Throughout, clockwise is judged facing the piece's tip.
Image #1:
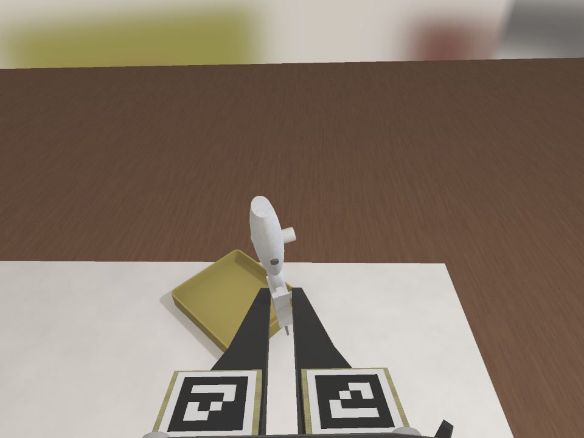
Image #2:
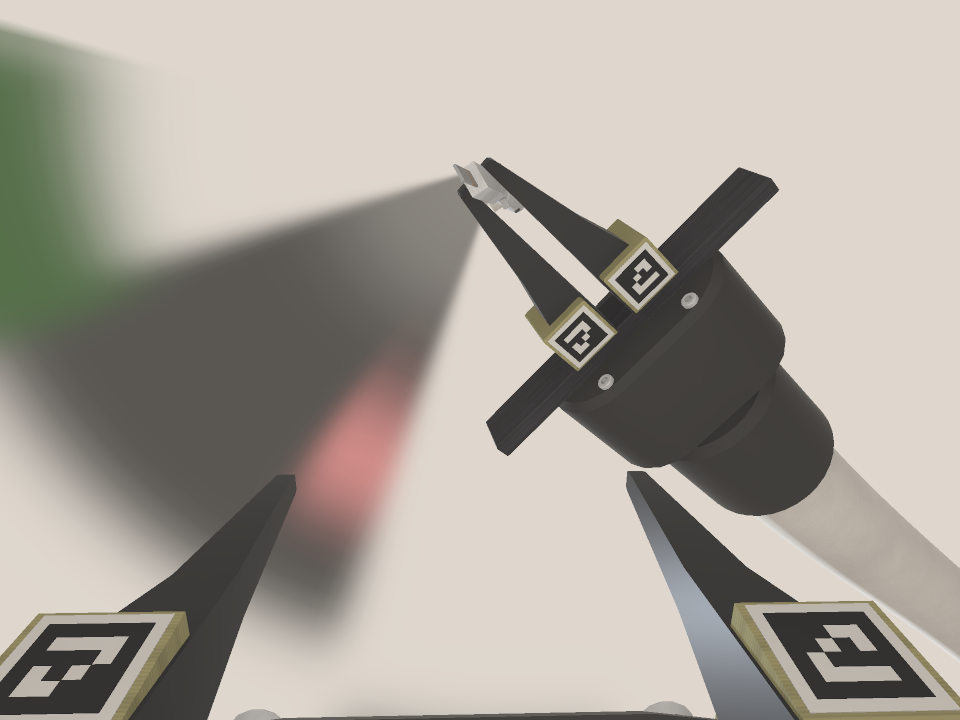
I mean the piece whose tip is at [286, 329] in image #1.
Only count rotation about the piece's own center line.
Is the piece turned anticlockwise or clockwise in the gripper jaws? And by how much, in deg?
16 degrees clockwise
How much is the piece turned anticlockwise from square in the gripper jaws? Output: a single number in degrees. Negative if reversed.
-16
